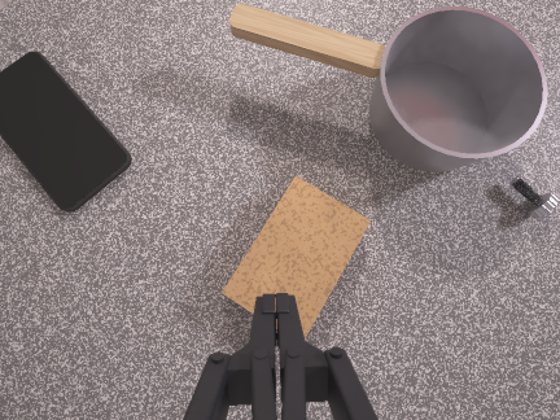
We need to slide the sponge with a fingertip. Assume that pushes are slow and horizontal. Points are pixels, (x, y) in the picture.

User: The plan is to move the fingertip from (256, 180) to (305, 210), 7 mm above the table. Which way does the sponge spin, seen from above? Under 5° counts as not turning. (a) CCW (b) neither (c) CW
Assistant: c

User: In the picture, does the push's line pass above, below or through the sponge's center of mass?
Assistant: Above it

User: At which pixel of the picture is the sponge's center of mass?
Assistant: (297, 256)
